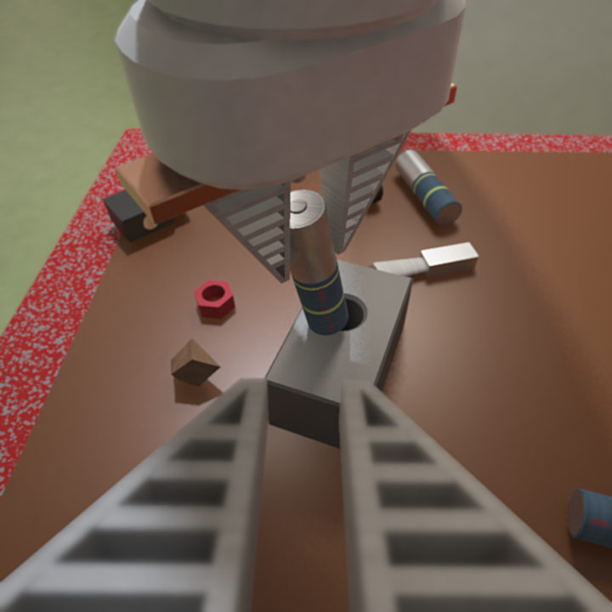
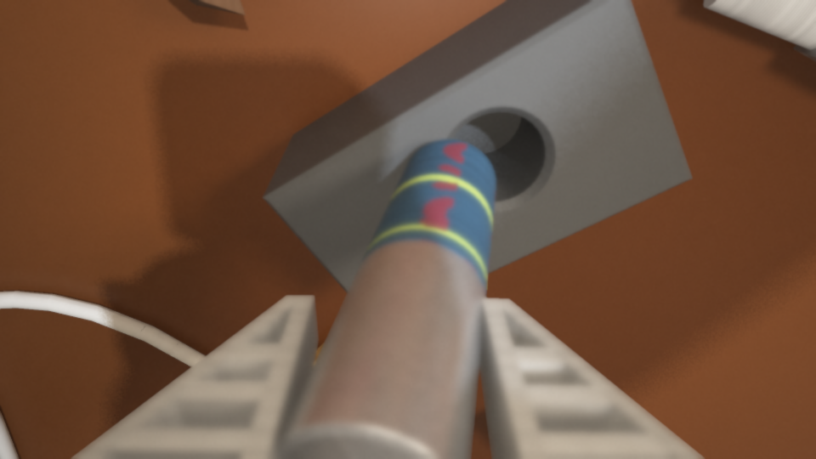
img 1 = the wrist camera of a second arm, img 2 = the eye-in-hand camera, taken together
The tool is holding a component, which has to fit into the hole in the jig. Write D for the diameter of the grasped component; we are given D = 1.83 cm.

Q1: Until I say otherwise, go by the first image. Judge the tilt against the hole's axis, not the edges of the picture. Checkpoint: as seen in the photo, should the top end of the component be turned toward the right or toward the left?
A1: right
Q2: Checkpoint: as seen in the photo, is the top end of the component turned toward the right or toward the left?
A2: left
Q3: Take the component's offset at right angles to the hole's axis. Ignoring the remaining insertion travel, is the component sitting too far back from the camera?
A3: No.
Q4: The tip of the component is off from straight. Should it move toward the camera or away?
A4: toward
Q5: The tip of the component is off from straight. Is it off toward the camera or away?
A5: away
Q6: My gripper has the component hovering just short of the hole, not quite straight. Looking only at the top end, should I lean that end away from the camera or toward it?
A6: Away from the camera.
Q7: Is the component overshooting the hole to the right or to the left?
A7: left
